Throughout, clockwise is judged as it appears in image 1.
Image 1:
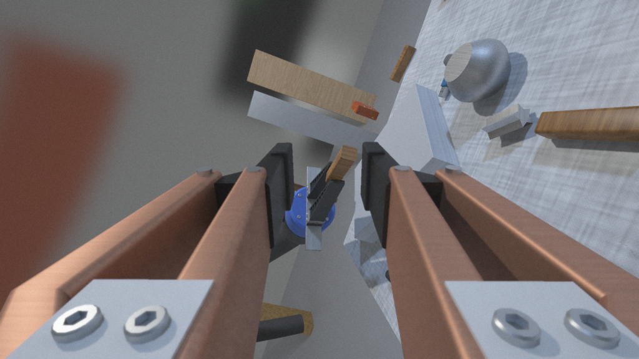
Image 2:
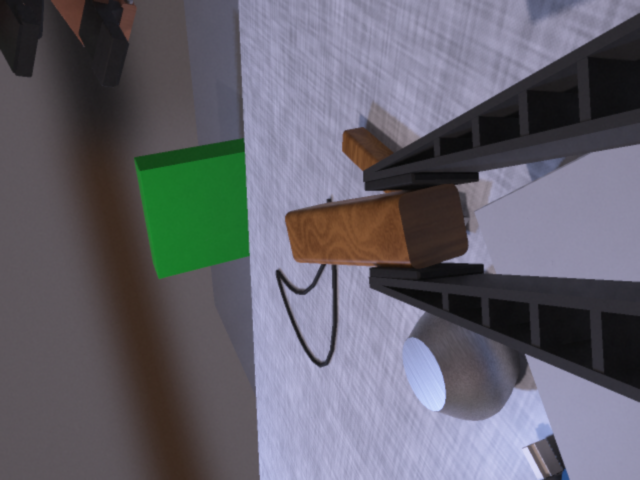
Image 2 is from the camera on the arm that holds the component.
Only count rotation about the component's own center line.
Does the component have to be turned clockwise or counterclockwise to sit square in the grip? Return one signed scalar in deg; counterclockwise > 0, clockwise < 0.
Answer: 10
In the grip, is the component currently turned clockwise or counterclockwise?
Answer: Clockwise
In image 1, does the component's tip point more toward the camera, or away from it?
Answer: Toward
